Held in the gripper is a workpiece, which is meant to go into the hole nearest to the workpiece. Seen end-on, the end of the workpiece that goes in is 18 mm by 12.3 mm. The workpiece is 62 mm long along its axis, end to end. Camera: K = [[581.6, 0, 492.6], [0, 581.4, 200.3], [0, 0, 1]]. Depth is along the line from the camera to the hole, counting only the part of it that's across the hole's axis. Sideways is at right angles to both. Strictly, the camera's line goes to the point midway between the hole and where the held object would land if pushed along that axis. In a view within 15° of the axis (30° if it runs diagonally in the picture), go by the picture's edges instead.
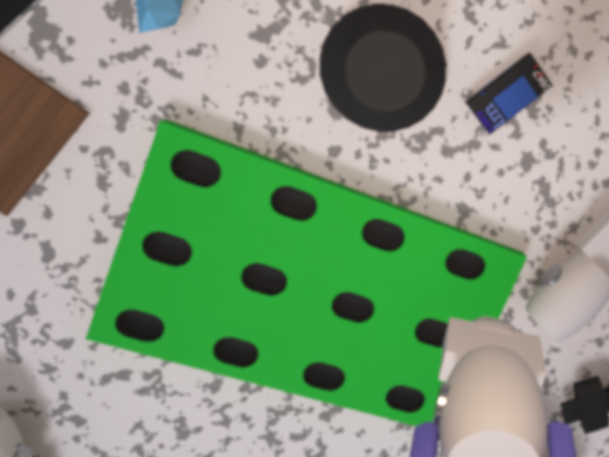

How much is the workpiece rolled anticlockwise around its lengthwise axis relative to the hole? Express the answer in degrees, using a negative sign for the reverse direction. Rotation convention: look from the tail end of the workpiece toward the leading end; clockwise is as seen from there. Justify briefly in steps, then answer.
Across its leading end, its midline runs from (471, 326) to (511, 334)
Matched to the hole, that would run from (472, 323) to (510, 338)
So it's rolled about 11° anticlockwise
Answer: 11

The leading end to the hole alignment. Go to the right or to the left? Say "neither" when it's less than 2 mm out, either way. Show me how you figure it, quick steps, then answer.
Leading end at (491, 330), hole at (465, 264)
Gap along the axis ≈ 62.0 mm
Pushed straight in, it lands at (463, 265)
Its miss has a component of 1.7 px to the left
Scale that way ≈ 2.31 px/mm
Offset = 1.7 / 2.31 = 0.7 mm
Answer: neither

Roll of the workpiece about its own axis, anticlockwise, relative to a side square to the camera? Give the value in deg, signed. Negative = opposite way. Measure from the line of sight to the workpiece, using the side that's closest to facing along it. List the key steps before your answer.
Across its leading end, its midline runs from (471, 326) to (511, 334)
Square to the camera, that would run from (471, 331) to (511, 330)
So it's rolled about 15° clockwise
Answer: -15

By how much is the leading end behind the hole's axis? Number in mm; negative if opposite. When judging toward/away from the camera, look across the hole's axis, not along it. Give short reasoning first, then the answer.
Leading end at (491, 330), hole at (465, 264)
Gap along the axis ≈ 62.0 mm
Pushed straight in, it lands at (463, 265)
Its miss has a component of 0.2 px away from the viewer
Scale that way ≈ 2.13 px/mm
Offset = 0.2 / 2.13 = 0.1 mm
Answer: 0.1

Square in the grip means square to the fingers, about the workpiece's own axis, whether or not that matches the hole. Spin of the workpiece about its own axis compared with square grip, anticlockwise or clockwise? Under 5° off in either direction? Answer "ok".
Clockwise

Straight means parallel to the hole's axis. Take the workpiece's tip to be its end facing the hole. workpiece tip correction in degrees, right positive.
-11

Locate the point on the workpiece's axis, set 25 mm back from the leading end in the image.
(492, 373)

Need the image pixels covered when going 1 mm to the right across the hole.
2.3

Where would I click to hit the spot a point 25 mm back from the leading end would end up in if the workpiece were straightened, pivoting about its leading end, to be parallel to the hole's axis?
(508, 369)
